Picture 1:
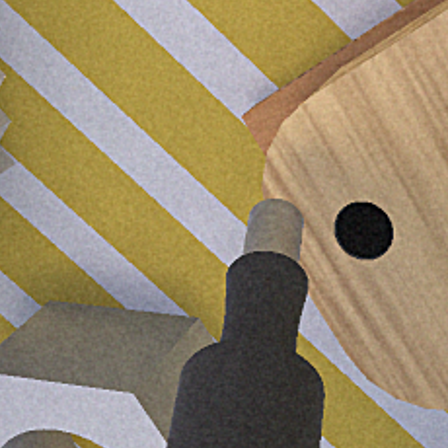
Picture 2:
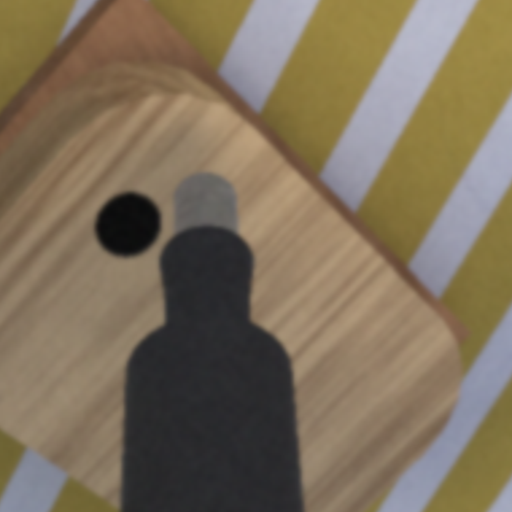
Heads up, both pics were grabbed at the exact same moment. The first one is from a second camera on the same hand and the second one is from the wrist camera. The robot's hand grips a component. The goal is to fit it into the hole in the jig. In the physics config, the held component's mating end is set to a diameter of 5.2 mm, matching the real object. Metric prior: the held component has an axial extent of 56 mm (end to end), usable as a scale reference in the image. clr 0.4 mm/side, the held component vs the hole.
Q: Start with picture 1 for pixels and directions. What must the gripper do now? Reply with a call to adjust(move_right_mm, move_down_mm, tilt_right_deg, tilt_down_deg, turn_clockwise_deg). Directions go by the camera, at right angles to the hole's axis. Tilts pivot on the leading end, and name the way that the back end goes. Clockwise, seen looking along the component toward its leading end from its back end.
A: adjust(5.6, 4.8, -13, -18, 0)
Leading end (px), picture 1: [276, 219]
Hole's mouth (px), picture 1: [363, 231]
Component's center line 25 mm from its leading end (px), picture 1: [246, 426]
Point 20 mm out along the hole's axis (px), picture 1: [301, 317]
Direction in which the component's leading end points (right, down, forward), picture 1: [0.10, -0.81, 0.57]
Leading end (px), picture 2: [205, 197]
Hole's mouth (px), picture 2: [128, 225]
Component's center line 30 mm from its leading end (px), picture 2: [211, 471]
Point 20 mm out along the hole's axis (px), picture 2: [189, 318]
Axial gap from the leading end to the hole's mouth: 11.1 mm
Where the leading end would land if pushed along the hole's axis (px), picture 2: [169, 154]
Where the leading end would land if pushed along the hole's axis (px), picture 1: [313, 178]
